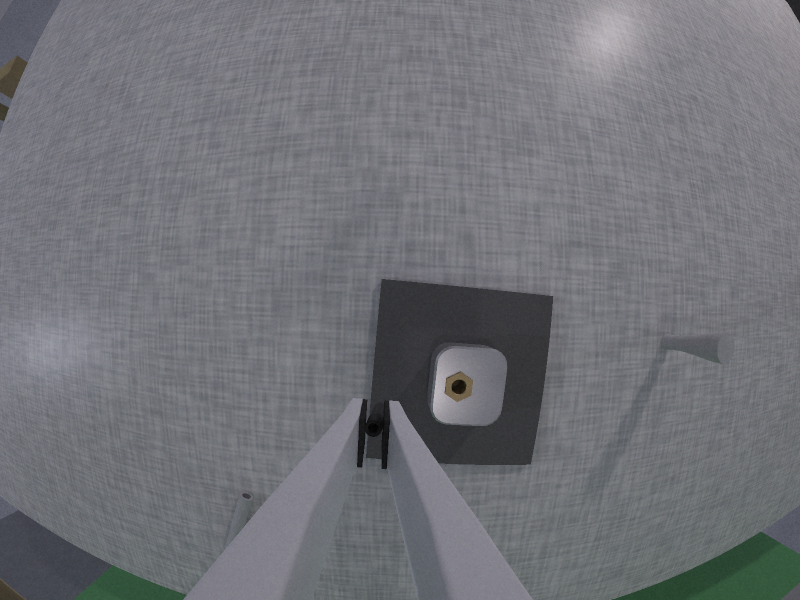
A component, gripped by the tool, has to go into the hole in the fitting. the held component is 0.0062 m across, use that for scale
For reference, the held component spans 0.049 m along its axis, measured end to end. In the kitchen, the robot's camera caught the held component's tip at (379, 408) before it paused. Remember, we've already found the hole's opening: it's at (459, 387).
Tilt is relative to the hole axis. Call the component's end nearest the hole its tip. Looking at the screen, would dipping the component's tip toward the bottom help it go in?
No
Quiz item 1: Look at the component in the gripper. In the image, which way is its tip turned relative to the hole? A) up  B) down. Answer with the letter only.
B
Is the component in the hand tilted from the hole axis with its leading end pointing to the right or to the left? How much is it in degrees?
0°
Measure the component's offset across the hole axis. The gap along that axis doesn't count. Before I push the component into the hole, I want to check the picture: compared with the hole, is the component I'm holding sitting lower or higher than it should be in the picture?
lower
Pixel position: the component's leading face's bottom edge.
(379, 415)
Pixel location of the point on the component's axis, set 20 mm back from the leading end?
(377, 415)
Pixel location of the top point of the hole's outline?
(459, 380)
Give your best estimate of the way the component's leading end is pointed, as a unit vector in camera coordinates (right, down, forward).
[-0.01, 0.16, 0.99]
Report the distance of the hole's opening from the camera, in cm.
21.2 cm
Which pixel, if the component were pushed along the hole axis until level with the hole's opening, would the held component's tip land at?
(382, 393)
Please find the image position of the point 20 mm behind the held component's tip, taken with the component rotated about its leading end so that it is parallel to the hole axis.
(377, 421)
